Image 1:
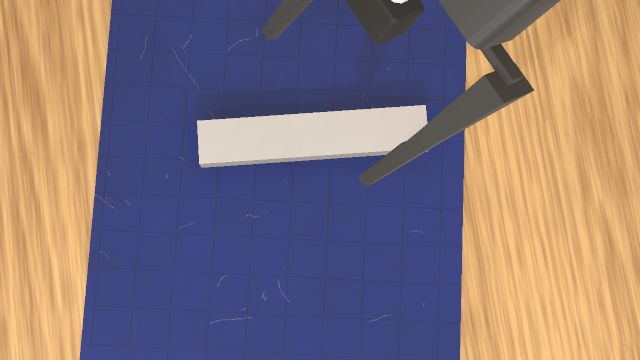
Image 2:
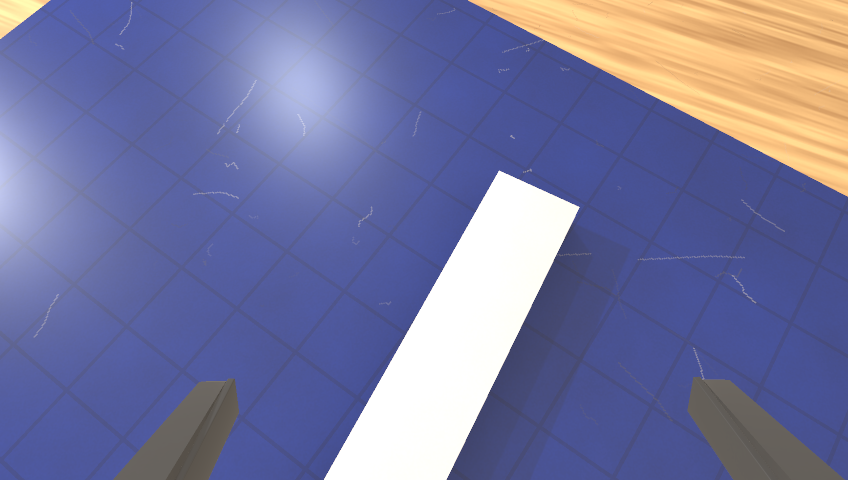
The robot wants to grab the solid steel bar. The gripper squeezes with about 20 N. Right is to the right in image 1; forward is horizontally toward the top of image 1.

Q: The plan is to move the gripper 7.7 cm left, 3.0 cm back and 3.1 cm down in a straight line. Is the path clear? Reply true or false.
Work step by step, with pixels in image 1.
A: Path of the gripper's tip: (316, 106) to (203, 160)
Height above the table: 5.1 cm to 2.0 cm
Nothing is in the way.
Answer: true
